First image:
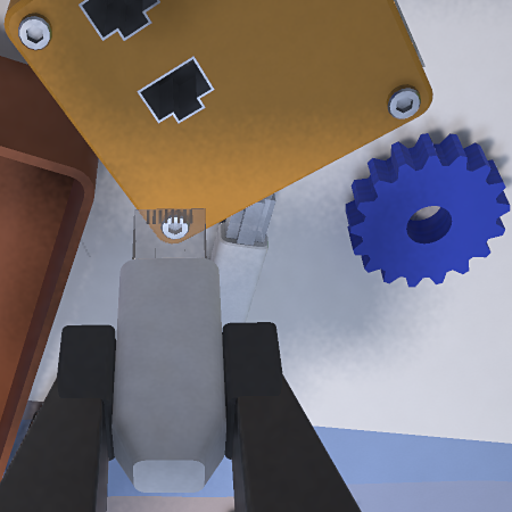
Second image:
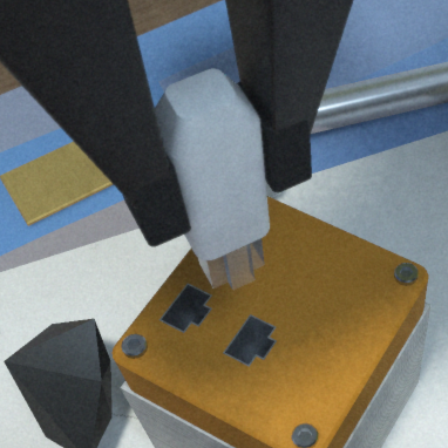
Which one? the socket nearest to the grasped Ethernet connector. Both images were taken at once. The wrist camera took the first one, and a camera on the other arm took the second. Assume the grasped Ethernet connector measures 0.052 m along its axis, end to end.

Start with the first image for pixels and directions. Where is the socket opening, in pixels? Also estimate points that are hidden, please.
(175, 90)

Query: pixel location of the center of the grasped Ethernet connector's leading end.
(169, 224)

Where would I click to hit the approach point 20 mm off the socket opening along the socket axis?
(176, 142)

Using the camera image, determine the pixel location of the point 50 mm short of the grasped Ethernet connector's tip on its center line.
(169, 464)

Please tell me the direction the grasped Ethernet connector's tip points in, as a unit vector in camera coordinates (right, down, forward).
[0.03, -0.78, 0.62]

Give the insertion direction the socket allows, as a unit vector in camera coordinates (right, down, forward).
[0.03, -0.72, 0.69]

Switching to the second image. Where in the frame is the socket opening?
(249, 340)

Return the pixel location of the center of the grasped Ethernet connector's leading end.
(232, 265)

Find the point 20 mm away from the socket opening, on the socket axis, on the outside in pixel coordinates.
(240, 298)

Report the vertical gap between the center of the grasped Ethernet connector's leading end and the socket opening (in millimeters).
39.9 mm

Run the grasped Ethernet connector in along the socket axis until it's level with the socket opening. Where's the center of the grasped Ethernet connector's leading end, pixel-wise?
(252, 354)

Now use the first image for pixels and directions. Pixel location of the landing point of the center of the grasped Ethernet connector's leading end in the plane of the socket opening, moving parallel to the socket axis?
(169, 110)

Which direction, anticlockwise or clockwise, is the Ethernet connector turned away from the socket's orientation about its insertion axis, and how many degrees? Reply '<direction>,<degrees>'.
clockwise,31

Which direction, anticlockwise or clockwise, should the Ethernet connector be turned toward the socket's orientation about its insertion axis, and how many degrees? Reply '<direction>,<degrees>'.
anticlockwise,31

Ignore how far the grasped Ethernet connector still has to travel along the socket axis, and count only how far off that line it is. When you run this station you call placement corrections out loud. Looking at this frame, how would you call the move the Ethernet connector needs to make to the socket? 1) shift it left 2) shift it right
2

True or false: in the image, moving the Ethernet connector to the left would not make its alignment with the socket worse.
False

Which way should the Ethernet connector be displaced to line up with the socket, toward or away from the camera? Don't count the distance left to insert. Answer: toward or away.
toward

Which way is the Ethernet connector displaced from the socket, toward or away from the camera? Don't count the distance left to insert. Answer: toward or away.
away

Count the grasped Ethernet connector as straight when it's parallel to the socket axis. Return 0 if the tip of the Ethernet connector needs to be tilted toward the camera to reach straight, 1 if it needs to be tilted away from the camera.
1

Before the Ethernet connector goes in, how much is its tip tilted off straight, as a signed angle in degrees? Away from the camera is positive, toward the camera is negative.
-5°

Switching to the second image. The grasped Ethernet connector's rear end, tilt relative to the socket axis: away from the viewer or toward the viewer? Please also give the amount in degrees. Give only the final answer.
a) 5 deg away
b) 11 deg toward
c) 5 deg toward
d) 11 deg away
c
